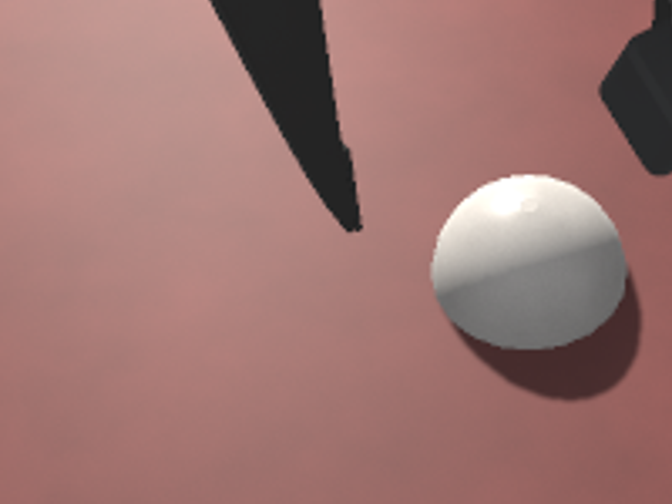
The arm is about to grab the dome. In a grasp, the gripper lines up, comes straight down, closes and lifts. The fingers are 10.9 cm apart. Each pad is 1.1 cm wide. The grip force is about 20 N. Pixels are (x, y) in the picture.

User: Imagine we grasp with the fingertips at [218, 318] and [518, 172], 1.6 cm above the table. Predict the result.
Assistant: A finger hits the dome on the way in.
